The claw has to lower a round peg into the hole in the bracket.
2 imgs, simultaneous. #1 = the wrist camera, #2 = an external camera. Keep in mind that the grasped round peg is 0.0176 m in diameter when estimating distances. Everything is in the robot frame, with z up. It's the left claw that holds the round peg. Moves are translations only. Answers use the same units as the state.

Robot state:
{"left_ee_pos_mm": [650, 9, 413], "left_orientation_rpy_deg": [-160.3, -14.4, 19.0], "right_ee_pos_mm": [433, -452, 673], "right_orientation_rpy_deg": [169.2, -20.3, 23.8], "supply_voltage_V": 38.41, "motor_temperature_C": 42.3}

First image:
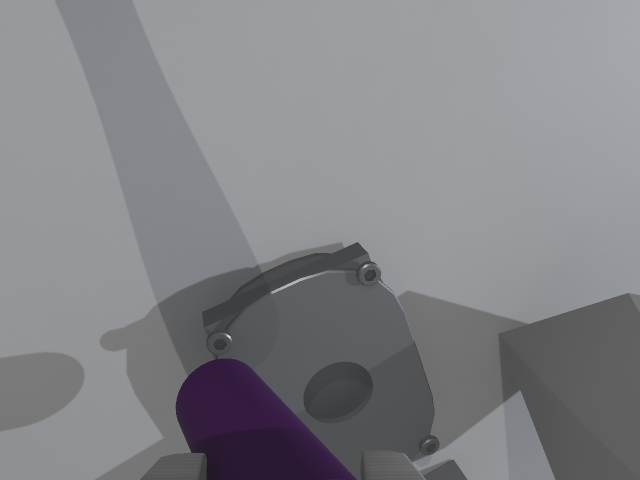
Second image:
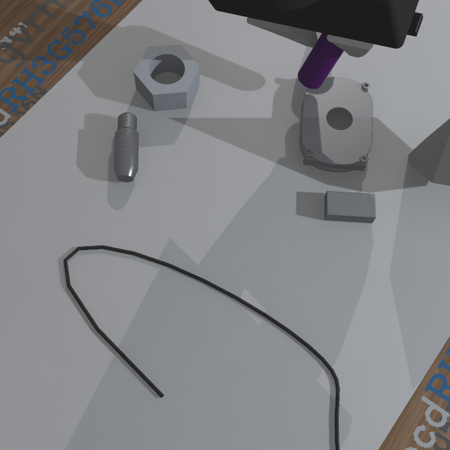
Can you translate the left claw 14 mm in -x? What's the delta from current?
[-14, 0, 0]

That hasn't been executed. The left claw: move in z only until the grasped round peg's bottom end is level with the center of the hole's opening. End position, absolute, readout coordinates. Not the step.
[650, 9, 402]

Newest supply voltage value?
38.41 V
